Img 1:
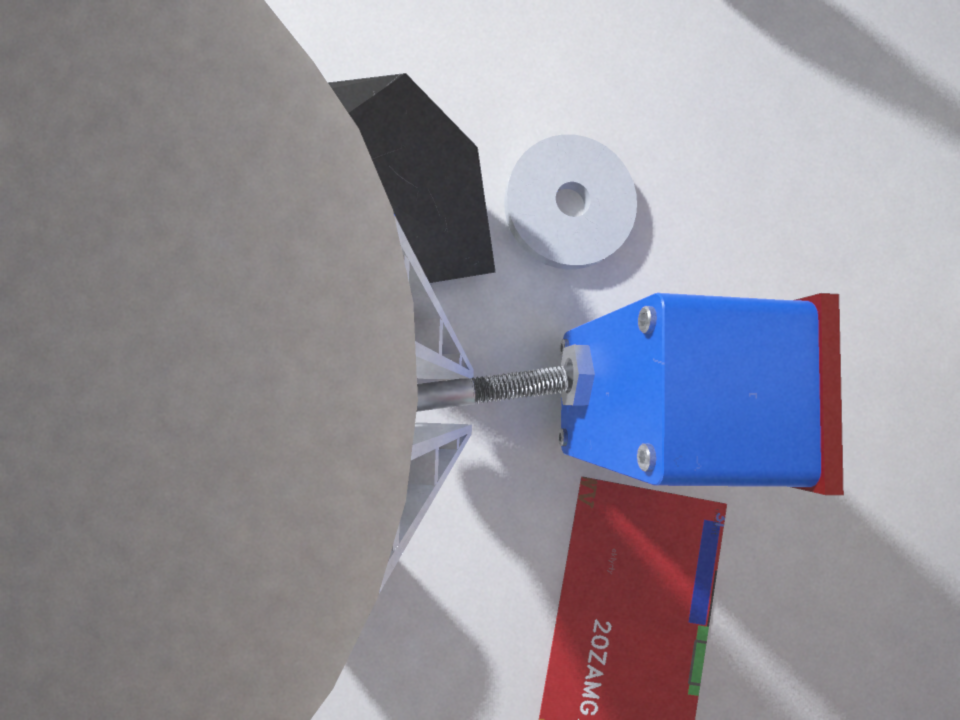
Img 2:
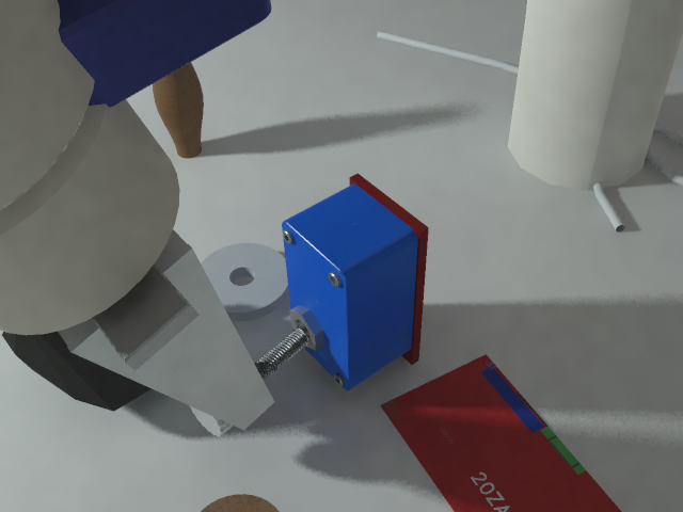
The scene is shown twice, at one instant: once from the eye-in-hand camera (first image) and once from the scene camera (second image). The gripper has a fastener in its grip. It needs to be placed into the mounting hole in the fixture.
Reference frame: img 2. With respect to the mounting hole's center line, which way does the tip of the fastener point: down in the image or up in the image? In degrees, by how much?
7° up
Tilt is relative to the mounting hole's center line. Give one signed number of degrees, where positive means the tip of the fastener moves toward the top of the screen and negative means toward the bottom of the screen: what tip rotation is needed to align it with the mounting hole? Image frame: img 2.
-7
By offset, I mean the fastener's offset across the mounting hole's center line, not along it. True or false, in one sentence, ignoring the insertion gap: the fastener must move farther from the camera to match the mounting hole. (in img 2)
False, it must not move farther from the camera.
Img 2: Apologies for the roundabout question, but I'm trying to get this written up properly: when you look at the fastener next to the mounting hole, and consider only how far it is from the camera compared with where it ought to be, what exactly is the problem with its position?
It's too far from the camera
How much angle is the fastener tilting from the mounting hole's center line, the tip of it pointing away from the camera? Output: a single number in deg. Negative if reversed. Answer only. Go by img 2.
6
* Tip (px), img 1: x=563, y=379
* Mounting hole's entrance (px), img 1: x=568, y=375
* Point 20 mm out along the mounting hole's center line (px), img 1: x=499, y=373
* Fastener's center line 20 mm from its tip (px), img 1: x=496, y=387
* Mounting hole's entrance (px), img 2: x=302, y=330
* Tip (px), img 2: x=302, y=335
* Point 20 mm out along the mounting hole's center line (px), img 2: x=262, y=355
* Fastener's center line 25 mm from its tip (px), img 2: x=258, y=372
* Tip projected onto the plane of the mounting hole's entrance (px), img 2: x=304, y=334
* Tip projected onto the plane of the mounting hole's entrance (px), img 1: x=566, y=379
